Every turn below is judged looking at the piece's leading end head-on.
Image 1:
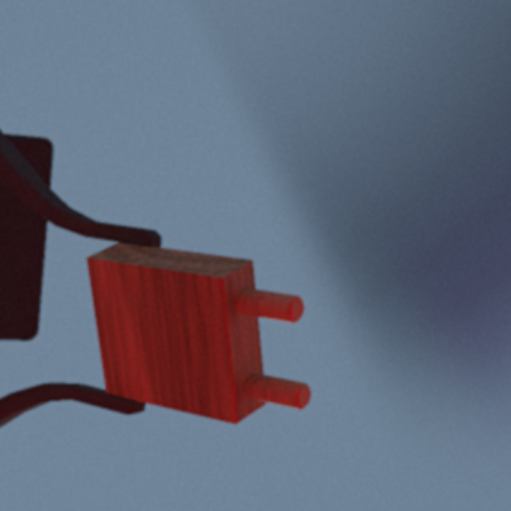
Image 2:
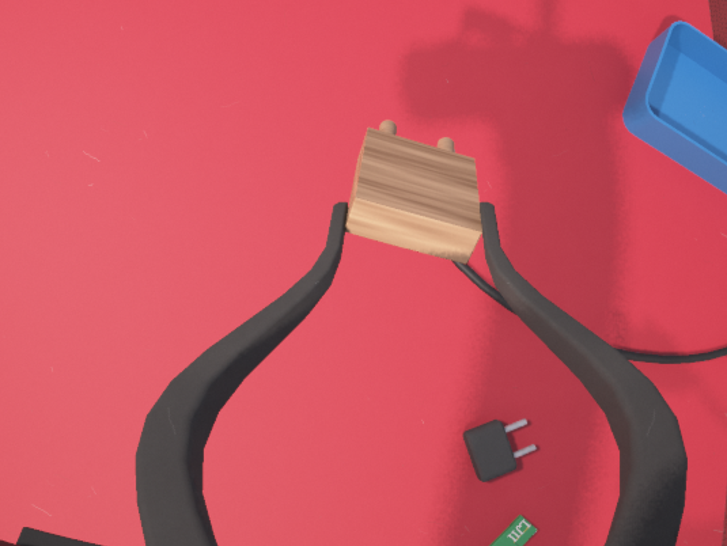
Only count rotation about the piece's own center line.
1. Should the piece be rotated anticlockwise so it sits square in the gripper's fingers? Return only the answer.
No
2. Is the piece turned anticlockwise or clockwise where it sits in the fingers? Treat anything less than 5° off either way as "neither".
Anticlockwise
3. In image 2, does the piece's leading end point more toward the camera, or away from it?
Away
